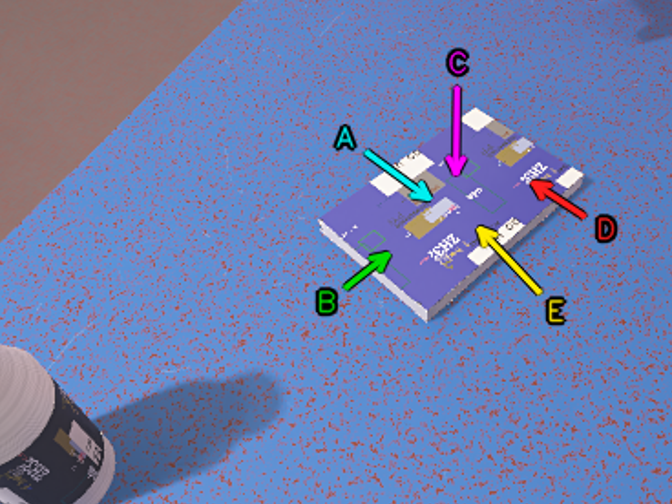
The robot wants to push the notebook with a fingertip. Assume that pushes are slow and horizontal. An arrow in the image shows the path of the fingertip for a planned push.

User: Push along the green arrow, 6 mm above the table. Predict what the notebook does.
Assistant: It slides along with almost no turn.
